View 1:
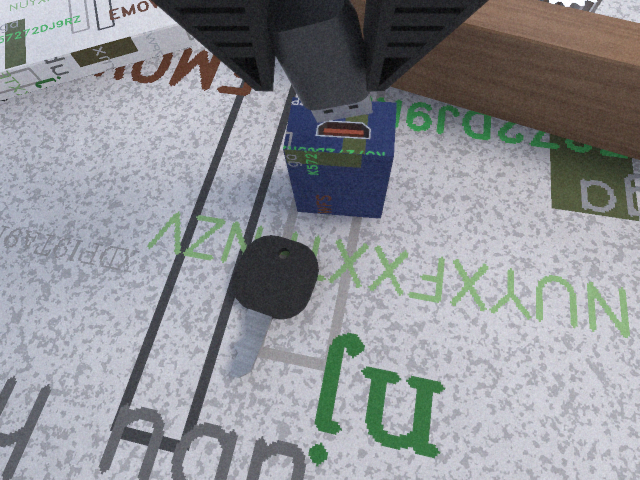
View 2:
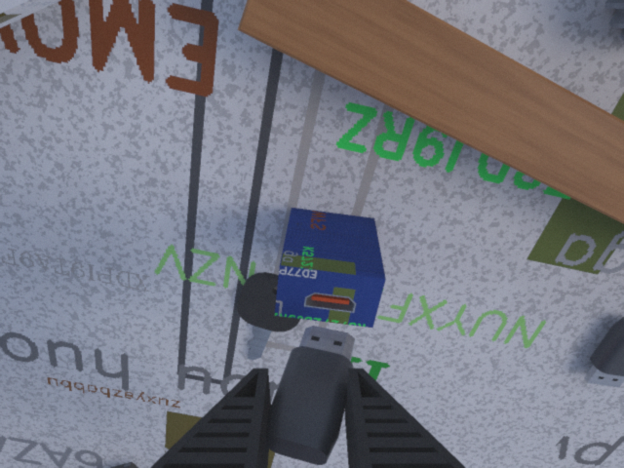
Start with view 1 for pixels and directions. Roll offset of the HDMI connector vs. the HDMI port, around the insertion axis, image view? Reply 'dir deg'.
ccw 7
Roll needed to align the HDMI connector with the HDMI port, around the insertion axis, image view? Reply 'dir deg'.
cw 7
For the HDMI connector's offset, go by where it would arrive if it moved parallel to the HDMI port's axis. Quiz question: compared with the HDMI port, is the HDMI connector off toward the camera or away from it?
Toward it
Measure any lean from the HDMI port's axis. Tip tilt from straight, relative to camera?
10° away from the camera.
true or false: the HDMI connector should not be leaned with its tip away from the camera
true
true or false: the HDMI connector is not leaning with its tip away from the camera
false
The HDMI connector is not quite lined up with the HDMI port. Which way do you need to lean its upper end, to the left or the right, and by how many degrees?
To the right, 12°
